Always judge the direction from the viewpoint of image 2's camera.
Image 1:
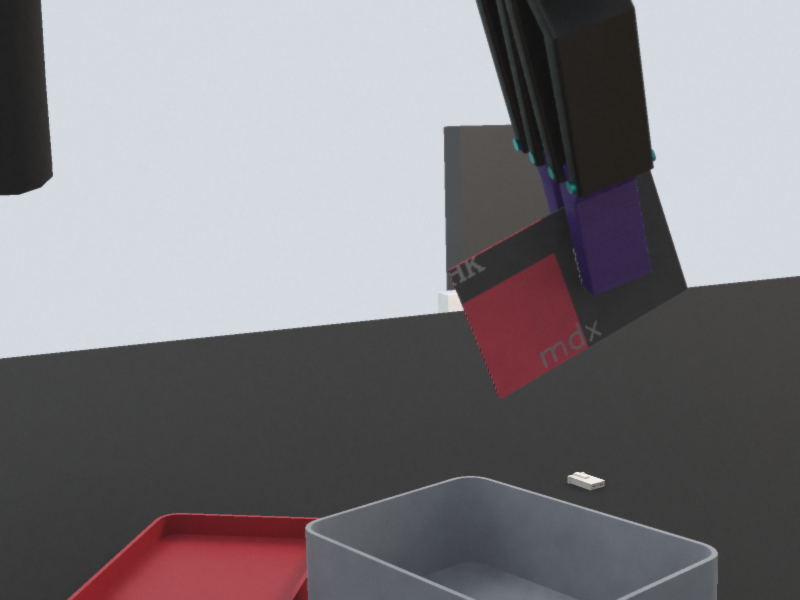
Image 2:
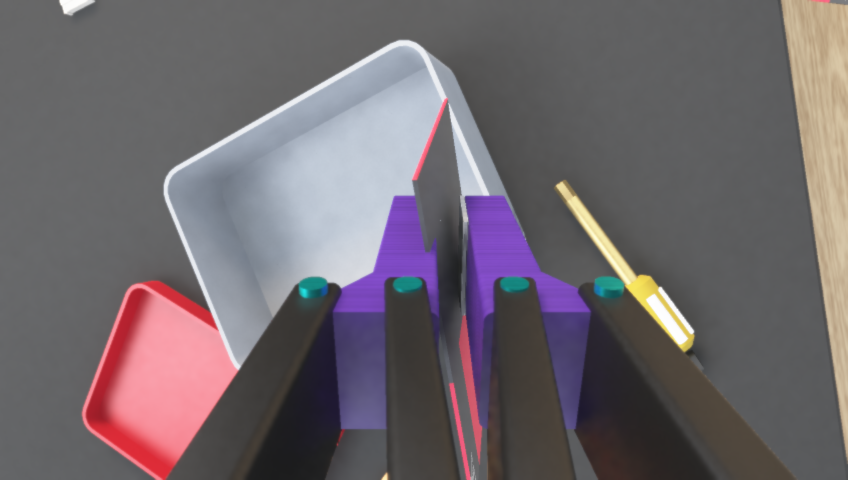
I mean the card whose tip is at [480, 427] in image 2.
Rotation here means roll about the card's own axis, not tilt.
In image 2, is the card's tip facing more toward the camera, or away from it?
Away

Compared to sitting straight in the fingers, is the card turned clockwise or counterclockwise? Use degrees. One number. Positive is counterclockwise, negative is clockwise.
-8
